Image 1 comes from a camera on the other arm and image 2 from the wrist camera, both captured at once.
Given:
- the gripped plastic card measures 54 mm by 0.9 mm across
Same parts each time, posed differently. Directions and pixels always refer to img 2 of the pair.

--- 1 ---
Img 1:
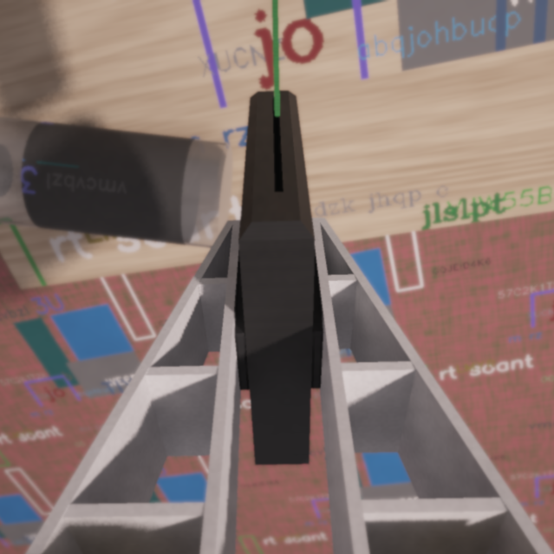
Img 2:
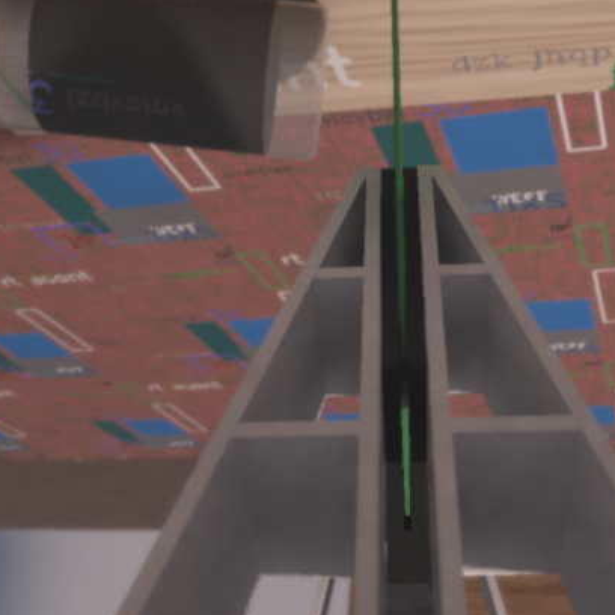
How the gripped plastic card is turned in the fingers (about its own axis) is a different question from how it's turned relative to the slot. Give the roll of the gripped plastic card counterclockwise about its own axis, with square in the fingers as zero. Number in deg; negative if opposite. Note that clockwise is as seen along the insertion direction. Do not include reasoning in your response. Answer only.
0
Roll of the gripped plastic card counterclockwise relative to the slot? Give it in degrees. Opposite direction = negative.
0
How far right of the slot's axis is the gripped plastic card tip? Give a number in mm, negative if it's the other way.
0
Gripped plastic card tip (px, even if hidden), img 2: (404, 382)

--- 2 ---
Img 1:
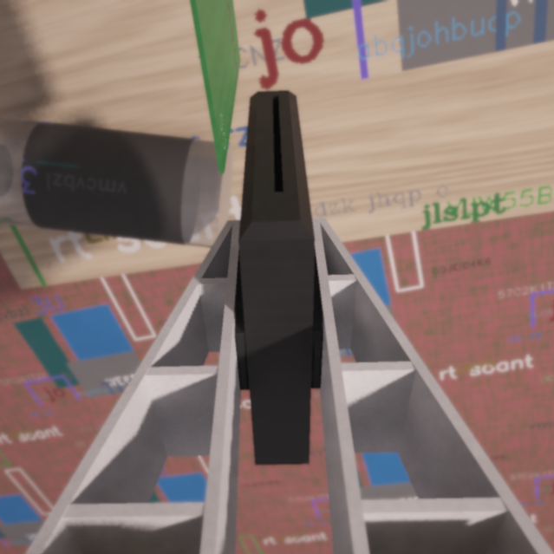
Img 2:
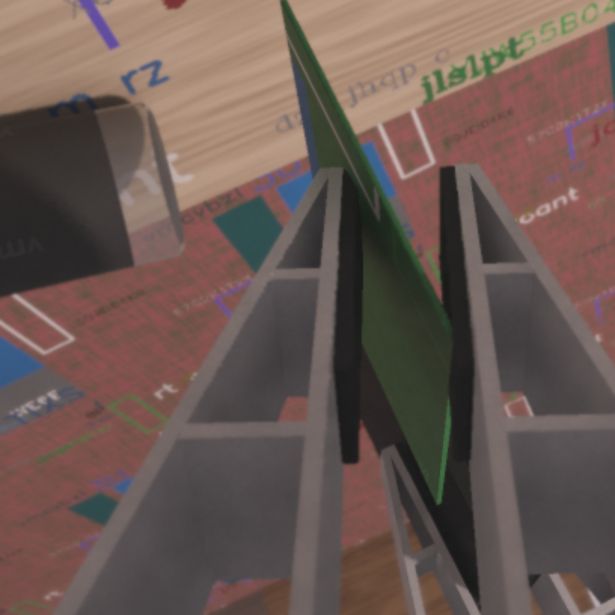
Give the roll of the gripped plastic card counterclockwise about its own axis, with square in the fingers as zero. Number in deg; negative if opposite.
23
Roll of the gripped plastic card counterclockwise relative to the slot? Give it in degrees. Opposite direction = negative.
-2
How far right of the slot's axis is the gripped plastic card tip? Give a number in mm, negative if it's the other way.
-10
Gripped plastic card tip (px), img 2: (382, 383)

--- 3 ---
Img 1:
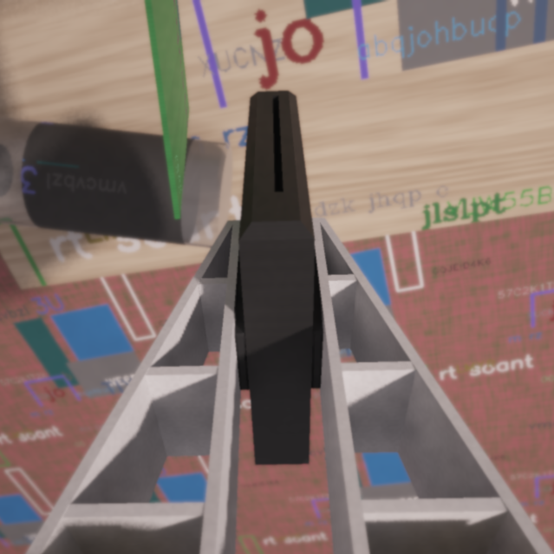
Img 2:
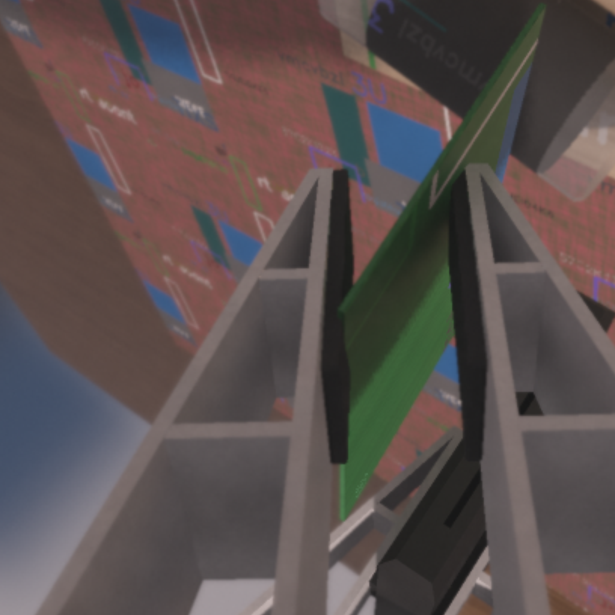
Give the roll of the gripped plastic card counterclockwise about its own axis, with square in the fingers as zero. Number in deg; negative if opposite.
-30
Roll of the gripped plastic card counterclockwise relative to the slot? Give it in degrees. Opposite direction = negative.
5
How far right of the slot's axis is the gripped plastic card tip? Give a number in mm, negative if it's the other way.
-21
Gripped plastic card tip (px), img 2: (410, 405)

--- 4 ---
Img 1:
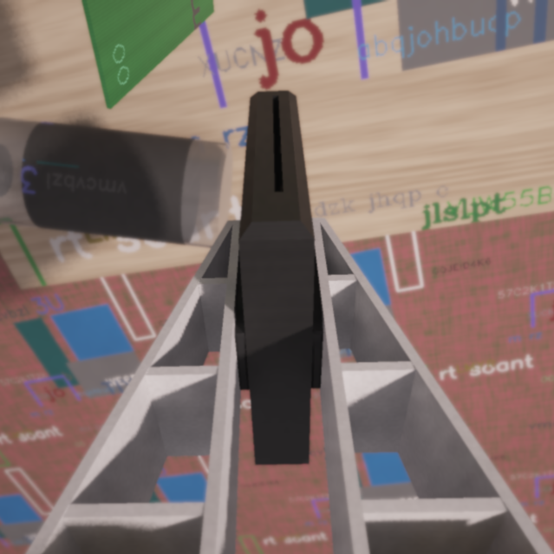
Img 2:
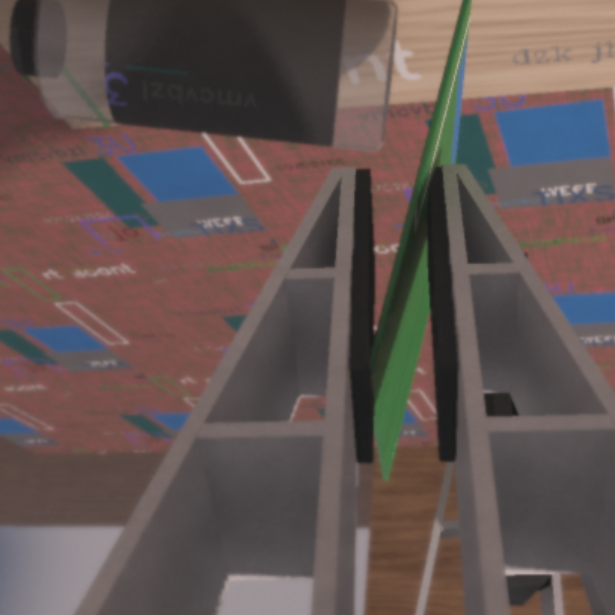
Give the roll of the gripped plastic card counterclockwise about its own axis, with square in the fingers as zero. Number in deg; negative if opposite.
-15
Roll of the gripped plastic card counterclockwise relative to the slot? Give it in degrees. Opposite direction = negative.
-15
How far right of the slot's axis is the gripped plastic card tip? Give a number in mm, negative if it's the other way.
-21
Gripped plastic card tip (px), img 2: (417, 353)

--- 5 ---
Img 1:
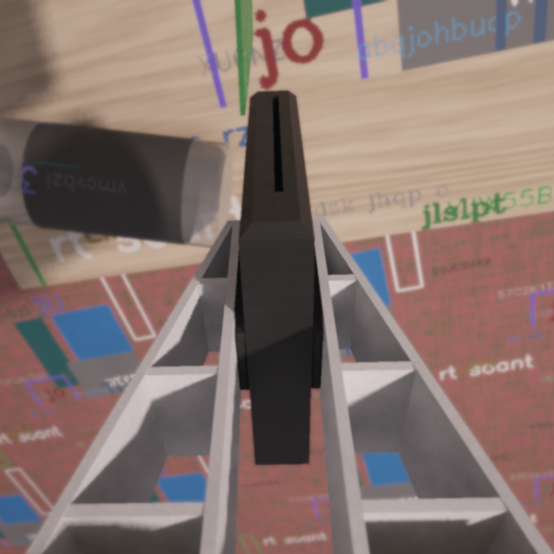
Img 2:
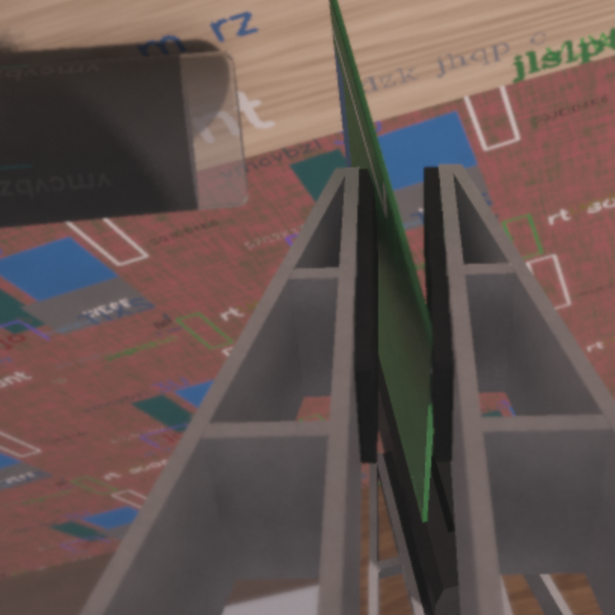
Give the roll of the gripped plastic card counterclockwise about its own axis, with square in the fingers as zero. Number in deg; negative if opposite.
13
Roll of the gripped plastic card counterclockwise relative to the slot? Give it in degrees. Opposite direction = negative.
0
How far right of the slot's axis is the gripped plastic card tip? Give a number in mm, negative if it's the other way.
-5
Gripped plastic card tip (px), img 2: (390, 392)
